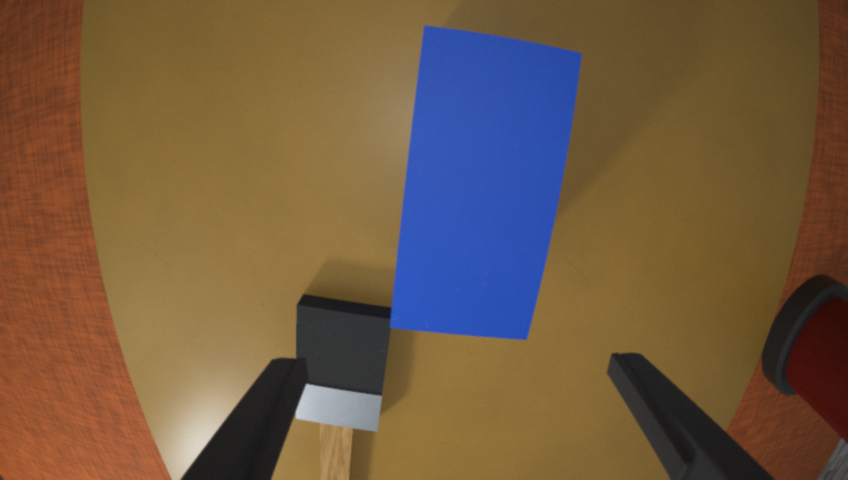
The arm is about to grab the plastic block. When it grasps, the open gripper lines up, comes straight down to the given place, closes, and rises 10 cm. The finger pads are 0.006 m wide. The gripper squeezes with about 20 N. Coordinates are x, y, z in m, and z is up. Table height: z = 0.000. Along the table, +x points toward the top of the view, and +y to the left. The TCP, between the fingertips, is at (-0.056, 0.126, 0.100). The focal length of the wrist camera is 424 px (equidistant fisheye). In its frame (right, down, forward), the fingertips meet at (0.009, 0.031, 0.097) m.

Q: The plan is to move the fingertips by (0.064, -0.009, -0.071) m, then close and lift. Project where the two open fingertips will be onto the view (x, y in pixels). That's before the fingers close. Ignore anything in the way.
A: (367, 94) and (571, 100)

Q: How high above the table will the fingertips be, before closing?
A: 0.030 m

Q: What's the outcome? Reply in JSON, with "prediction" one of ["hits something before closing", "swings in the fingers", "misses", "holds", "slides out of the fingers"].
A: {"prediction": "holds"}

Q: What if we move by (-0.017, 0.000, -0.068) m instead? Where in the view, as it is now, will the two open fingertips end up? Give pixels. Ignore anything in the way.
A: (352, 305) and (537, 305)

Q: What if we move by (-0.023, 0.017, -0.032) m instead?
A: (290, 365) and (512, 368)

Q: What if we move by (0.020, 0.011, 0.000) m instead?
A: (254, 292) and (583, 293)

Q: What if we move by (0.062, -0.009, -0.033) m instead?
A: (351, 97) and (615, 106)

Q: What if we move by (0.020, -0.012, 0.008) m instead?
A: (343, 309) and (680, 302)

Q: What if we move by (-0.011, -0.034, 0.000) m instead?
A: (445, 405) and (698, 382)

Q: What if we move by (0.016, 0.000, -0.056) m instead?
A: (341, 235) and (554, 236)
